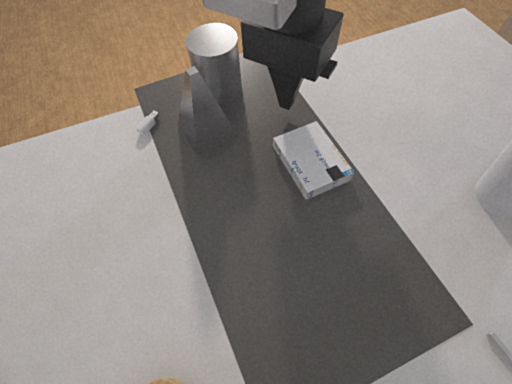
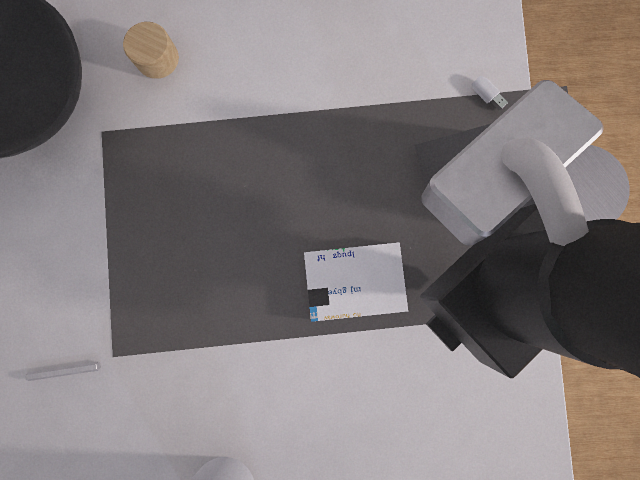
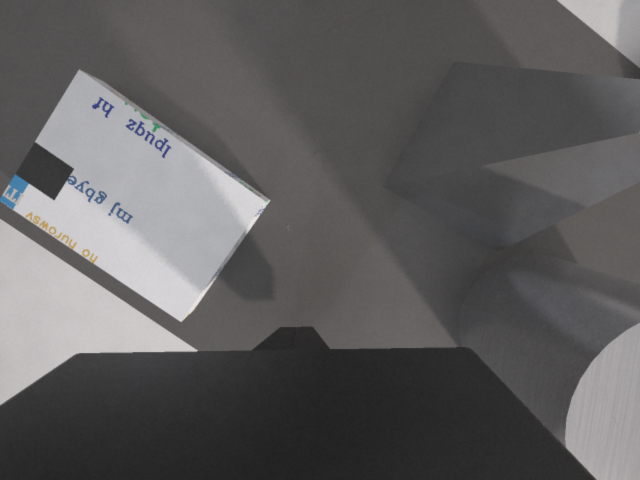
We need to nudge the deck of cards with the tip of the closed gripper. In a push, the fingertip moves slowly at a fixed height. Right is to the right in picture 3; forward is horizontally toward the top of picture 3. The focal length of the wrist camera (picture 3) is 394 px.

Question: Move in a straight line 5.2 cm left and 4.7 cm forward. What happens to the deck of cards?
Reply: It slides along with almost no turn.
